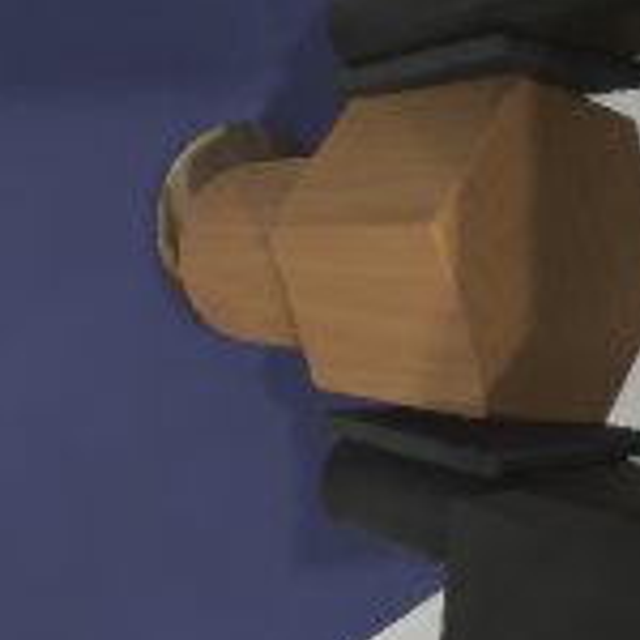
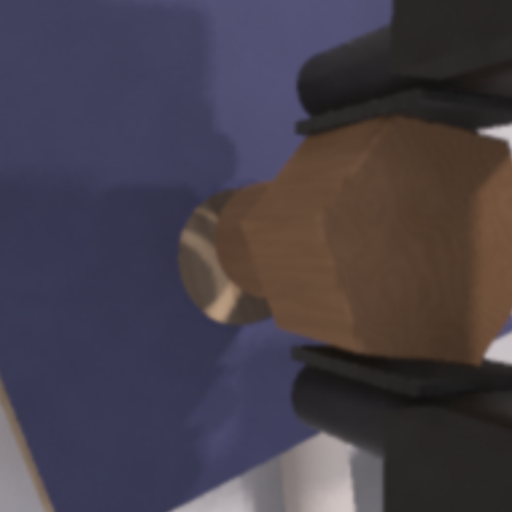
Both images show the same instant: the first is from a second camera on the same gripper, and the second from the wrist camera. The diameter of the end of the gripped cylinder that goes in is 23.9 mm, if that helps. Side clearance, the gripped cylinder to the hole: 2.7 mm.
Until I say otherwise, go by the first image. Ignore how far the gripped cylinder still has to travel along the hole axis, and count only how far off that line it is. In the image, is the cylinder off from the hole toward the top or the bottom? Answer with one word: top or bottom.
bottom

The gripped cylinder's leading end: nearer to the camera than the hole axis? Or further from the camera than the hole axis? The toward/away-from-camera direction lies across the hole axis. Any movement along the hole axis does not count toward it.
nearer

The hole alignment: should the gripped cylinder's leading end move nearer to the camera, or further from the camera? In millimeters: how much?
further, 3 mm

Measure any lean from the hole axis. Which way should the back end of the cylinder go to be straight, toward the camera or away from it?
Toward the camera, by 2°.

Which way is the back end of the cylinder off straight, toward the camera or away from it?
Away from the camera, by 2°.
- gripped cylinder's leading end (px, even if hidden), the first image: (248, 252)
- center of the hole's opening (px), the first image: (253, 226)
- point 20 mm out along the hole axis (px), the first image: (337, 224)
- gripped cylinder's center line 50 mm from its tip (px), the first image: (525, 256)
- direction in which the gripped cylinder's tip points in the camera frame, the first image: [-0.45, -0.01, 0.89]
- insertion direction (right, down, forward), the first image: [-0.42, -0.01, 0.91]
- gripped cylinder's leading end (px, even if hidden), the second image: (265, 239)
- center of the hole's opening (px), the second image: (245, 256)
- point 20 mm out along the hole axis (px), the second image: (290, 259)
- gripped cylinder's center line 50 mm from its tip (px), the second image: (411, 242)
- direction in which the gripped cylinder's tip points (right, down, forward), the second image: [-0.27, -0.01, 0.96]
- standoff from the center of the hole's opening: 3 mm
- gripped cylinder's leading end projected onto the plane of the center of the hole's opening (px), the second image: (257, 239)
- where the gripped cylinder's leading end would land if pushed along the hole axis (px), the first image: (235, 252)
